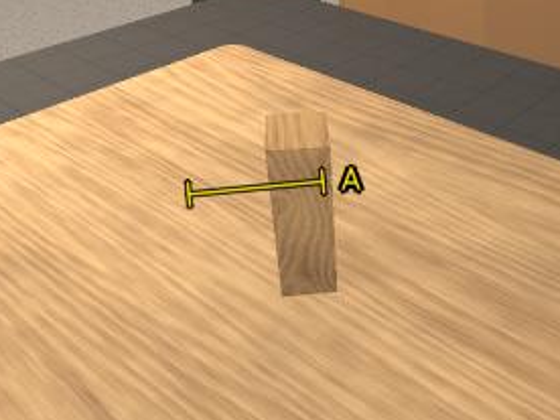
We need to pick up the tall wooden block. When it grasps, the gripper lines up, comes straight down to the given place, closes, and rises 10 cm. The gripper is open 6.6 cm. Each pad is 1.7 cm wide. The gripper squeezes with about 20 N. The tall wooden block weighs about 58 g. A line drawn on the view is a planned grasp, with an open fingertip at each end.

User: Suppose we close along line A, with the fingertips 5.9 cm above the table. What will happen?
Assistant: A finger hits the tall wooden block on the way in.
